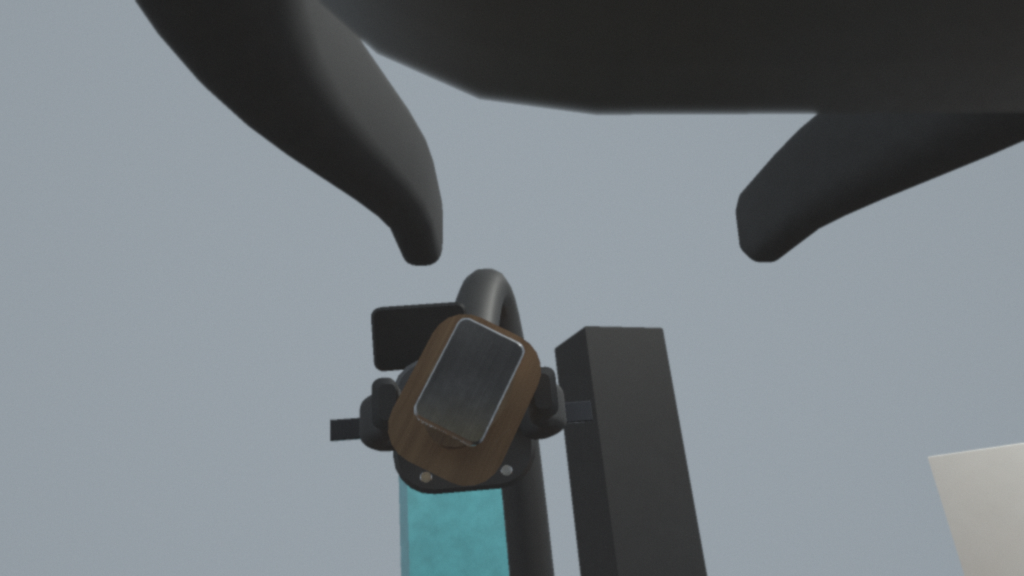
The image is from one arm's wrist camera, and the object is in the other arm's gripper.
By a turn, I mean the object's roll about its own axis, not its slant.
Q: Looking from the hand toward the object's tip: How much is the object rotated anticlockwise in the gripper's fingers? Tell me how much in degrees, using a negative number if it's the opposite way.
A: +30

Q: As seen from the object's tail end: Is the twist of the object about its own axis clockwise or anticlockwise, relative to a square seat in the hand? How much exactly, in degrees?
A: anticlockwise, 30°
